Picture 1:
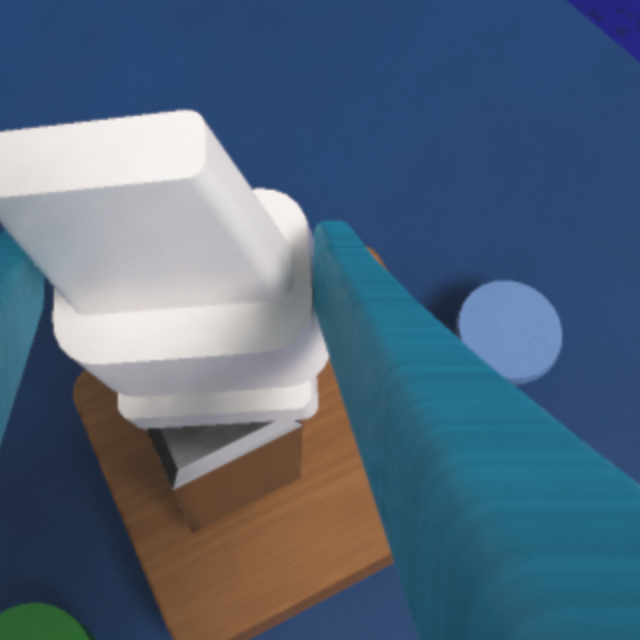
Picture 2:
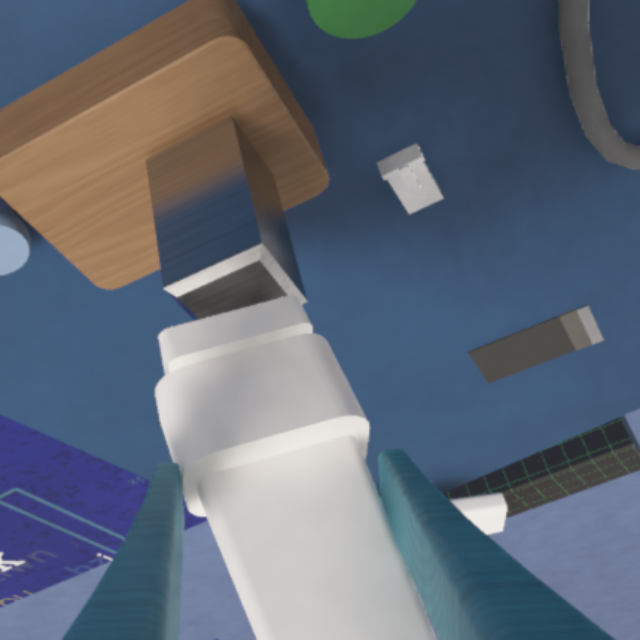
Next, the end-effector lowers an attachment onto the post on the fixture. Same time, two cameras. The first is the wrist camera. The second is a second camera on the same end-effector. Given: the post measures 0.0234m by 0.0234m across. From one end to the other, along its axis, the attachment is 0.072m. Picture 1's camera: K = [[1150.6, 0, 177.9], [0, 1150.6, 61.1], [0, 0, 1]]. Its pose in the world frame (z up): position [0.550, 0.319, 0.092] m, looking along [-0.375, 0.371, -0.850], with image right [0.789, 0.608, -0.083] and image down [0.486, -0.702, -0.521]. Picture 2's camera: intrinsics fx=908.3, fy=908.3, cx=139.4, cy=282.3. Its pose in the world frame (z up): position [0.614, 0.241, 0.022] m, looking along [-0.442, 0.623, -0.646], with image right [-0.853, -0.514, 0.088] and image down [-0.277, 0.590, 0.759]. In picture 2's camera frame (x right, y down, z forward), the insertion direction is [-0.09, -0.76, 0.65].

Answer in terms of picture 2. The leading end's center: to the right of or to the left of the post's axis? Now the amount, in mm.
Left, 3.6 mm
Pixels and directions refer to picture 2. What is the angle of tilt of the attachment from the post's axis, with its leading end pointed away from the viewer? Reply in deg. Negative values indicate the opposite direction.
2
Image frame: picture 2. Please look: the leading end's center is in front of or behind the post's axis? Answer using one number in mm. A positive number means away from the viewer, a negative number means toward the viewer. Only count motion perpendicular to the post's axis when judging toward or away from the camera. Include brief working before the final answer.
Picture 2: leading end at (231, 355), post at (238, 302)
Picture 1: leading end at (221, 329), post at (206, 388)
Let g be the gap along the axis, d the offset away from picture 2's camera, and s the offset to the right in picture 2
s ≈ -3.6 mm
In picture 2 it looks 11.0 mm out along the axis: 0.79 g + 0.62 d + 0.01 s = 11.0
In picture 1 it looks 8.5 mm out along the axis: 0.28 g + 0.95 d + 0.12 s = 8.5
Solving: g = 8.6 mm, d = 6.9 mm
So: 6.9
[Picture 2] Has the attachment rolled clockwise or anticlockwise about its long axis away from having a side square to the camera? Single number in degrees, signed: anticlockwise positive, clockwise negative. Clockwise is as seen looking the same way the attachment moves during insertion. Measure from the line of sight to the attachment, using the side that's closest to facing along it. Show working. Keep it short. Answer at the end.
Across its leading end, its midline runs from (164, 374) to (297, 337)
Square to the camera, that would run from (167, 381) to (296, 330)
So it's rolled about 11° clockwise
So: -11
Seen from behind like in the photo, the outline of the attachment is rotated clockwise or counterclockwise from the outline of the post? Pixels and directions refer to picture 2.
clockwise
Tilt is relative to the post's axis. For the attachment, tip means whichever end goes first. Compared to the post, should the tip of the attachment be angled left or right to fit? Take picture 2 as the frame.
Right.
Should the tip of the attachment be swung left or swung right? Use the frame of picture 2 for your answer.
It should be swung right.
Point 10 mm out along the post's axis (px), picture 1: (202, 371)
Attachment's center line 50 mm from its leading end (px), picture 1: (139, 222)
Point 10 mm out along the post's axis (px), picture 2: (245, 339)
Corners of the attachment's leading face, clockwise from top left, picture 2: (157, 330), (298, 291), (297, 378), (171, 413)
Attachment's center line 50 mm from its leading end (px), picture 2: (317, 567)
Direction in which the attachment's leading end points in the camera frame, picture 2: [-0.24, -0.70, 0.68]
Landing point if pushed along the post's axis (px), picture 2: (225, 324)
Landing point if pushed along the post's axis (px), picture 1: (224, 346)
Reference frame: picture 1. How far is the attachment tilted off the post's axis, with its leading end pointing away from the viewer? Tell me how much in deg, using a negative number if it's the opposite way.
1
